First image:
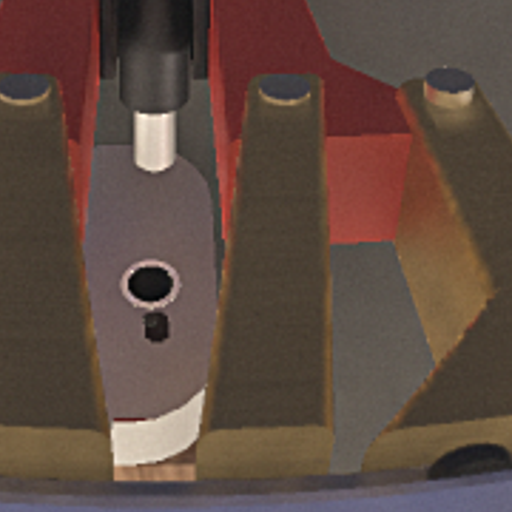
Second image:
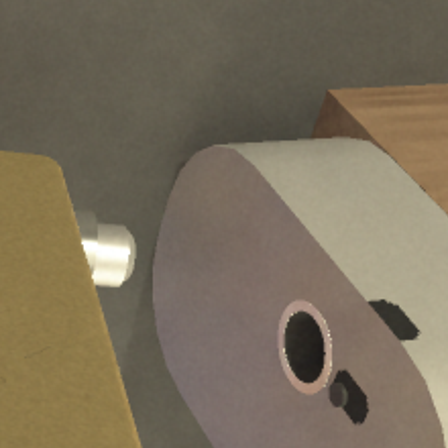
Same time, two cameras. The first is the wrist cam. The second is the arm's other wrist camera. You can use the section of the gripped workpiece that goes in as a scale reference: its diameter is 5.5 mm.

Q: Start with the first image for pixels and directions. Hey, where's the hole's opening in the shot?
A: (150, 283)
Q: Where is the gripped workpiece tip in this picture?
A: (154, 163)
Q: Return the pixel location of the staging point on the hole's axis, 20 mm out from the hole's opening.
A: (144, 195)
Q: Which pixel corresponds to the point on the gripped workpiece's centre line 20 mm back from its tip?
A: (154, 36)
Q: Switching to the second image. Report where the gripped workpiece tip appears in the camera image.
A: (128, 257)
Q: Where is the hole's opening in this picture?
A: (304, 347)
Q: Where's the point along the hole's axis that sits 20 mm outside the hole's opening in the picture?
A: (86, 370)
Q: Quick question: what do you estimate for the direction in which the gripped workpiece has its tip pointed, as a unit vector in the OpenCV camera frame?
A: [0.99, 0.10, 0.11]
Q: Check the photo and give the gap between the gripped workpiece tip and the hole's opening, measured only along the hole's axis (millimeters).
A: 11.0 mm
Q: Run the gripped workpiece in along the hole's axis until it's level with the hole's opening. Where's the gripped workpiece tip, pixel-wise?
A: (238, 248)
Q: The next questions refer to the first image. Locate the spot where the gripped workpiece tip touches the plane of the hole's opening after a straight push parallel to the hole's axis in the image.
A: (156, 211)
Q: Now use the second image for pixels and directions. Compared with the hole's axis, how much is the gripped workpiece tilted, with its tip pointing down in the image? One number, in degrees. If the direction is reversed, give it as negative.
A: +10
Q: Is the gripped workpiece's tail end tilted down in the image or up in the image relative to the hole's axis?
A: Up
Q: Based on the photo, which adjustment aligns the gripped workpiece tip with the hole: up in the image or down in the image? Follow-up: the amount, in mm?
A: Down, 9.1 mm
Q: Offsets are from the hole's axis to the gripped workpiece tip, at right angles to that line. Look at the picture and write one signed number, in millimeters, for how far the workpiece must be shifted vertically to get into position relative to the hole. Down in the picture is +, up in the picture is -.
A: +9.1 mm
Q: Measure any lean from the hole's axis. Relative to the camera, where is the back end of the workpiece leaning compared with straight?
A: Away from the camera
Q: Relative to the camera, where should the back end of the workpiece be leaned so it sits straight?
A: Toward the camera
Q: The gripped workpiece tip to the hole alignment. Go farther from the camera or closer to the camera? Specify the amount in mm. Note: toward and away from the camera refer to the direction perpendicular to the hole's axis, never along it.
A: Closer, 8.8 mm
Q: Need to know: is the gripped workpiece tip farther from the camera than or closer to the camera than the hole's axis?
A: Farther
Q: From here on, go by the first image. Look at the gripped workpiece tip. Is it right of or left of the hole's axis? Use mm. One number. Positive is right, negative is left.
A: +1.5
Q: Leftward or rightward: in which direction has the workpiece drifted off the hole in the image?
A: Rightward
